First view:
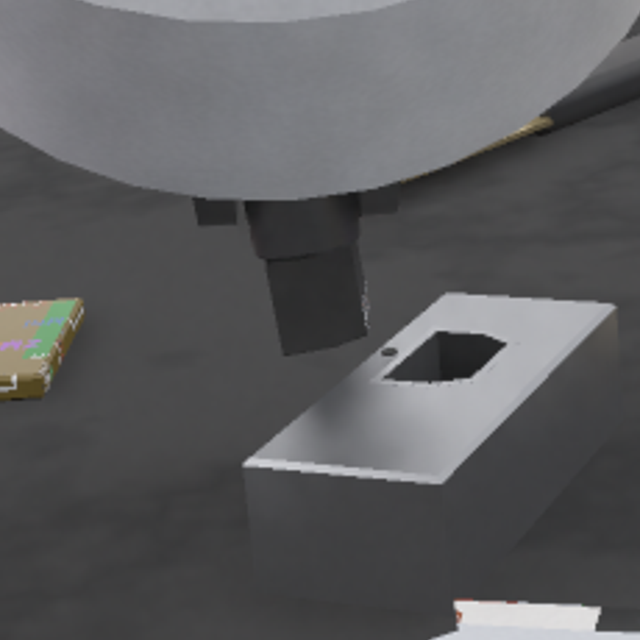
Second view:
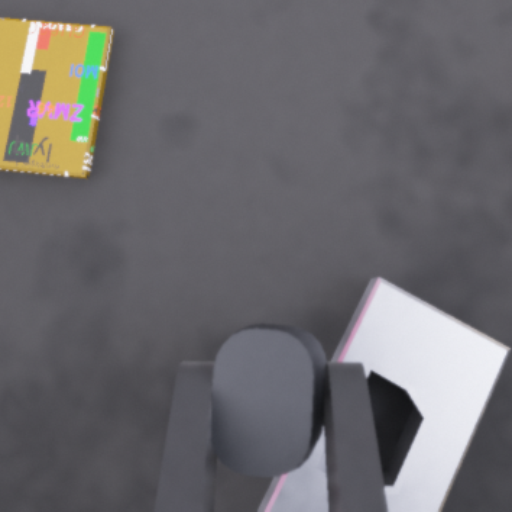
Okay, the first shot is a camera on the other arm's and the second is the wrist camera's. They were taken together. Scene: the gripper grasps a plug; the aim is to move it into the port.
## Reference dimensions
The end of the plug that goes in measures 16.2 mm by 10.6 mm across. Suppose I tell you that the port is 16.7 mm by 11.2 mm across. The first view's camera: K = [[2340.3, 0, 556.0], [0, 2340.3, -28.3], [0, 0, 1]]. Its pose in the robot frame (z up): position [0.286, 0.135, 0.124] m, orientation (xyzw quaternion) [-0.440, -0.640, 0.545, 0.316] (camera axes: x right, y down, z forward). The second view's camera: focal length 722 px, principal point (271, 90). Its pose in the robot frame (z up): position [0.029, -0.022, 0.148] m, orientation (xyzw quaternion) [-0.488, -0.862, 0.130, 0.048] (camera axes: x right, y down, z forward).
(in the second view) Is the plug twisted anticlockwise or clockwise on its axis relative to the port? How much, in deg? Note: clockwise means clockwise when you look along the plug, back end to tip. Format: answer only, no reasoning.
Anticlockwise, 25 degrees
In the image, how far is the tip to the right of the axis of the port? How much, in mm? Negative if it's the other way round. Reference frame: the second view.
-14.8
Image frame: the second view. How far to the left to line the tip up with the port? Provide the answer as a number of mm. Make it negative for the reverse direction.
-14.8
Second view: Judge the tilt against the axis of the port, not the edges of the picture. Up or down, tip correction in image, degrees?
Up 3°
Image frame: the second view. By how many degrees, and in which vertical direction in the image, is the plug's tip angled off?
3° down
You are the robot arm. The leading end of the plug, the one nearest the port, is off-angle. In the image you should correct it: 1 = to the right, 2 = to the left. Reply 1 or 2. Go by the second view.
2
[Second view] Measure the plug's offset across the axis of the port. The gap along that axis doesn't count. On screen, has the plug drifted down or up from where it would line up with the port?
Up
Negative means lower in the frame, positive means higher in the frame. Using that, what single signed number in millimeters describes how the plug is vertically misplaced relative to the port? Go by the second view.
+7.8 mm
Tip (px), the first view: (328, 329)
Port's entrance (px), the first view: (449, 357)
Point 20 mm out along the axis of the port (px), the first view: (435, 206)
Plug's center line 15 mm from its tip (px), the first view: (306, 218)
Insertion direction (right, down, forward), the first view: [0.08, 0.98, 0.21]
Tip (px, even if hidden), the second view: (288, 384)
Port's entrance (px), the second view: (378, 433)
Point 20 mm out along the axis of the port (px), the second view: (392, 460)
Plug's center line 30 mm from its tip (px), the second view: (262, 399)
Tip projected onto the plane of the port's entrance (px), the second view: (289, 382)
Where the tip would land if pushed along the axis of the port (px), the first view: (330, 349)
